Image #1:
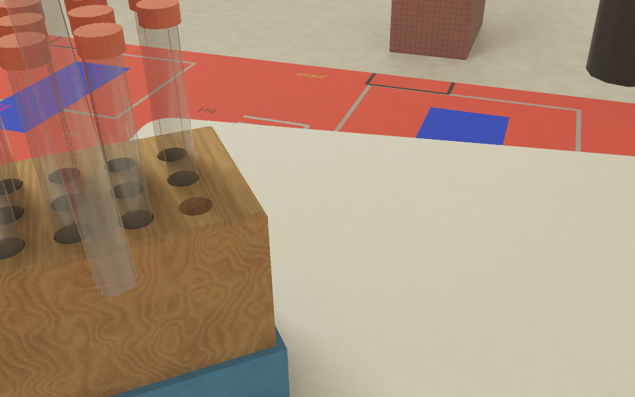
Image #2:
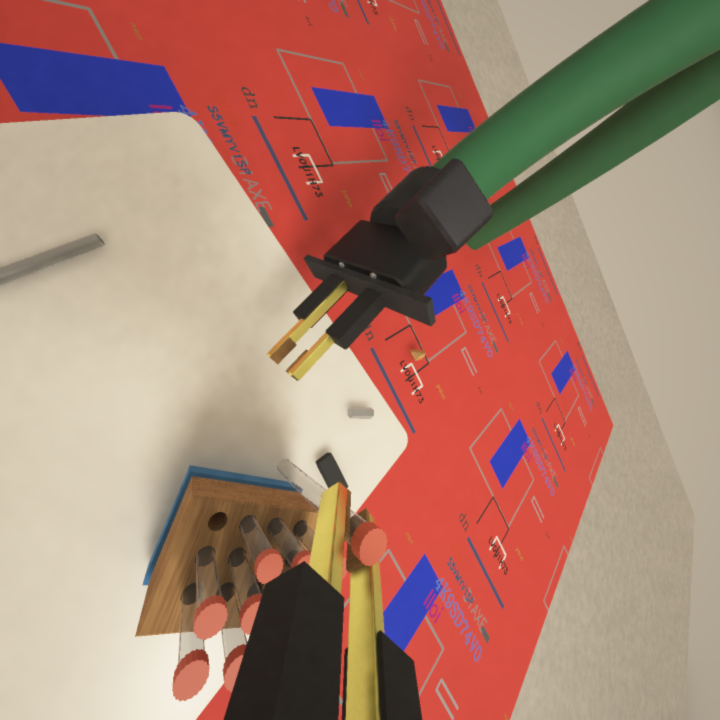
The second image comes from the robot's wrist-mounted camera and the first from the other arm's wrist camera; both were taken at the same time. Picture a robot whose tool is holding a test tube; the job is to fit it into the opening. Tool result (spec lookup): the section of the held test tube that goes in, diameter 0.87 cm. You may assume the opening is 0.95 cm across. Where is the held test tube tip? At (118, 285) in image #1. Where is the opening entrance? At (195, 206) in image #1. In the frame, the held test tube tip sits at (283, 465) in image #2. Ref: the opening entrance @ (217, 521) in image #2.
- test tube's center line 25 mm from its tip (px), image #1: (88, 184)
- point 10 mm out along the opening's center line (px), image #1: (191, 175)
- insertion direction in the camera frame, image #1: [0.01, 0.84, 0.54]
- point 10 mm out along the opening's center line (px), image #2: (219, 528)
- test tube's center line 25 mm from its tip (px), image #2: (297, 478)
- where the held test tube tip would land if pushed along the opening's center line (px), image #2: (280, 463)
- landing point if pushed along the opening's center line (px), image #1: (123, 307)
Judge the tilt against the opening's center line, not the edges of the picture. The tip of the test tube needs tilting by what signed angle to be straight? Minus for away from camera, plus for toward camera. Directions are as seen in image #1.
-5°
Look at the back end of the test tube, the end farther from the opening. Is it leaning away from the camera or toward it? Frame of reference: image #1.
Away
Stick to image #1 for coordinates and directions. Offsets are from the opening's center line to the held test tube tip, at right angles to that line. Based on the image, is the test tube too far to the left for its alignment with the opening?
Yes
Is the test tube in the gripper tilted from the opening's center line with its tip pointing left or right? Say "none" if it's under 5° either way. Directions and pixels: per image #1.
none
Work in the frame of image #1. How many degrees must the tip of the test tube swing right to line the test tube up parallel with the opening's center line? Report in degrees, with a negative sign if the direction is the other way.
-3
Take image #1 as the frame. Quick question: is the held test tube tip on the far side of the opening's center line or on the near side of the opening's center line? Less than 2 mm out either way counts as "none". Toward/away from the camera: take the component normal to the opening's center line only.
near side
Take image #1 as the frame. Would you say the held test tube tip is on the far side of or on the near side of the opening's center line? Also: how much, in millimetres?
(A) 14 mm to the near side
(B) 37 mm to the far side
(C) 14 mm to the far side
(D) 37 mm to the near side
D
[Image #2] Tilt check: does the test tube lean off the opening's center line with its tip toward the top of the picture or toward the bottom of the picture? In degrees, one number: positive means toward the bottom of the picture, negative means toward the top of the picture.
-6
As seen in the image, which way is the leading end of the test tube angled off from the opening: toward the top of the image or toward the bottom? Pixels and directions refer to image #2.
top
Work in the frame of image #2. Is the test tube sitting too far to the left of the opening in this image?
No
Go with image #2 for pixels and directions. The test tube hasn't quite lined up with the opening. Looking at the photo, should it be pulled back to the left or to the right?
It should be pulled back to the left.
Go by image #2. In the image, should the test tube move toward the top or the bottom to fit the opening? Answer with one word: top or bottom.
bottom
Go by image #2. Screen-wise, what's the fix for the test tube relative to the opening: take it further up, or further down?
Take it further down on the screen.
